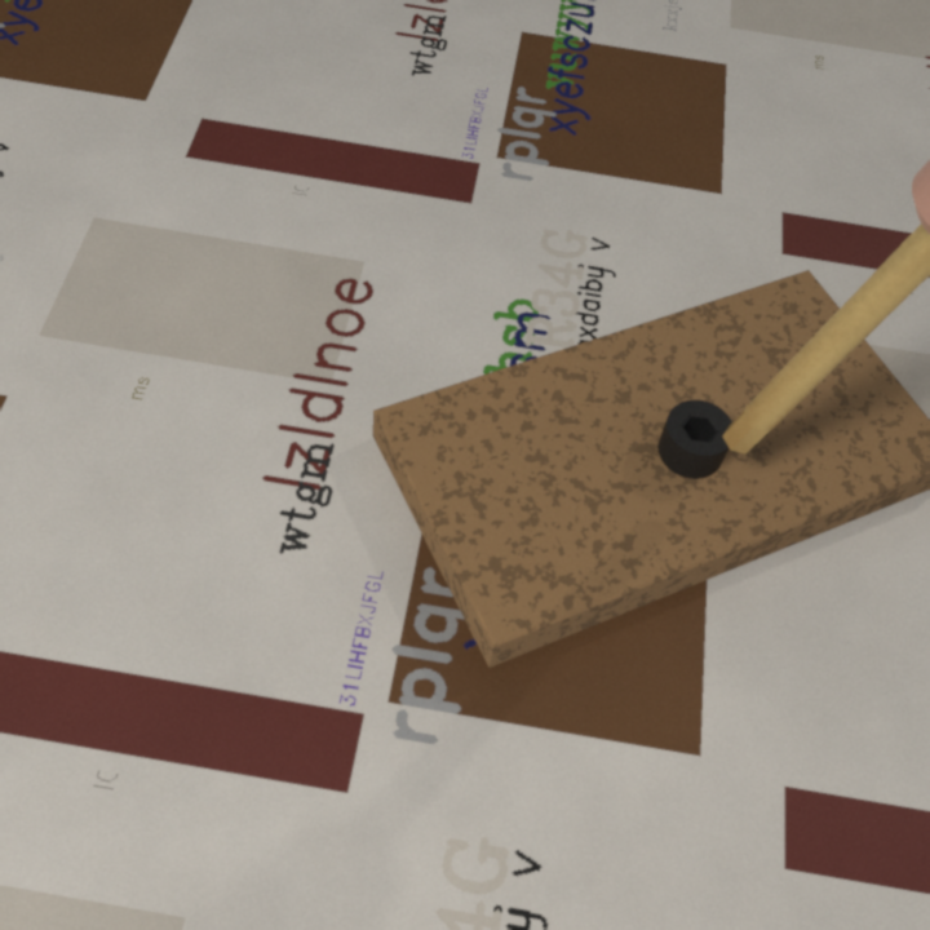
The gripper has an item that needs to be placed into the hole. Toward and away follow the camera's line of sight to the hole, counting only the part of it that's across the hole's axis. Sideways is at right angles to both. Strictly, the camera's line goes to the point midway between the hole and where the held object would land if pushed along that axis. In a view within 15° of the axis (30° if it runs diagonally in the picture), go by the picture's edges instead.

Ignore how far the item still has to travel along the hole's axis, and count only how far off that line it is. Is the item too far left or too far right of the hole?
right

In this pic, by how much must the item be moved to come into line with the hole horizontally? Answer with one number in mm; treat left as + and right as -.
+9 mm

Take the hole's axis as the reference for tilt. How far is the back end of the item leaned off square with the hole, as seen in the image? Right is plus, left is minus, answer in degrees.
14°

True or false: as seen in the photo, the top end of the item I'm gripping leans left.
False

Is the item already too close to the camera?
Yes

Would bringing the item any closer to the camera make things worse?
Yes

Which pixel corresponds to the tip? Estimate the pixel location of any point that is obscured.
(736, 441)

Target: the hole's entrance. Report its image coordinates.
(700, 427)

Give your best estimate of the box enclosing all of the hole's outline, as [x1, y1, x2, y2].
[685, 414, 716, 439]

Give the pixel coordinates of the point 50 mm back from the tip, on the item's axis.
(871, 304)

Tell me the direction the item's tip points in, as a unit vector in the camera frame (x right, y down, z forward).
[-0.31, 0.49, 0.81]

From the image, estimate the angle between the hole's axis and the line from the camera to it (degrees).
39 degrees

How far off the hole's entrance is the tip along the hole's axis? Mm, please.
9 mm

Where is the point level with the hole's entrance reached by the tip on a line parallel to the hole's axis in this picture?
(726, 462)

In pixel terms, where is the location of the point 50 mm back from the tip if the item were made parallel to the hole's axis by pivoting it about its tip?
(808, 287)
